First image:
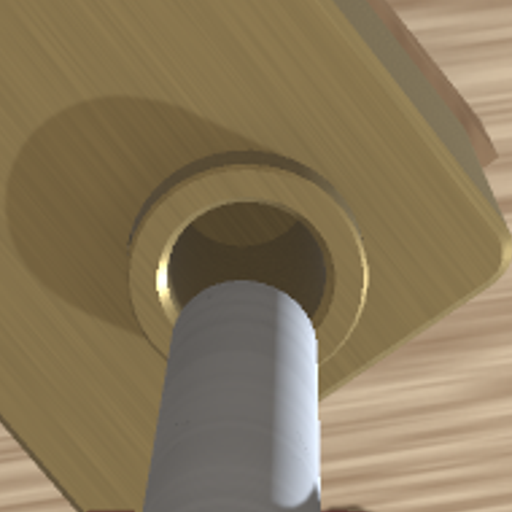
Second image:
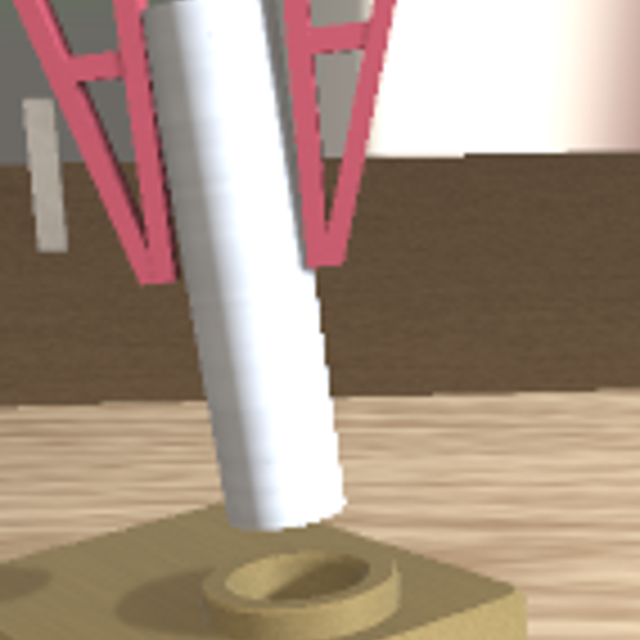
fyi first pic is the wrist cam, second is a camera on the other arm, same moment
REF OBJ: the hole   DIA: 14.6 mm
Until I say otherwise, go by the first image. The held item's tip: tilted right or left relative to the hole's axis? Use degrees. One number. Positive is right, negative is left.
+3

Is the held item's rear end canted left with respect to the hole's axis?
Yes

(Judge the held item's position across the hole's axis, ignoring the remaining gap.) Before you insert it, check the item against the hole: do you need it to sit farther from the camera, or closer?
Closer

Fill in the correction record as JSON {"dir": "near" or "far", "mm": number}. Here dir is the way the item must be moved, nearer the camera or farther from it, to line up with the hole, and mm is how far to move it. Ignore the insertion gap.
{"dir": "near", "mm": 2.5}
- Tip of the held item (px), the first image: x=243, y=348
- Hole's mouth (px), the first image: x=246, y=280
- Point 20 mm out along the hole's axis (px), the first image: x=250, y=393
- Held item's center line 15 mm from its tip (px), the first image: x=236, y=442
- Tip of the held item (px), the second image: x=285, y=511
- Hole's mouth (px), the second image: x=297, y=575
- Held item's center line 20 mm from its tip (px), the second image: x=255, y=319
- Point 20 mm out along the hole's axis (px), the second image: x=279, y=393
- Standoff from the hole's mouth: 8.0 mm
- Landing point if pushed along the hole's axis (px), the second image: x=293, y=582
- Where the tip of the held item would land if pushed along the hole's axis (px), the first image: x=242, y=305

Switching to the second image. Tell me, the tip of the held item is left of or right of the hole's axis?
Left

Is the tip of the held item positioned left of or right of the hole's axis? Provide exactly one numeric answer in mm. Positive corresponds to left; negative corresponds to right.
+0.6
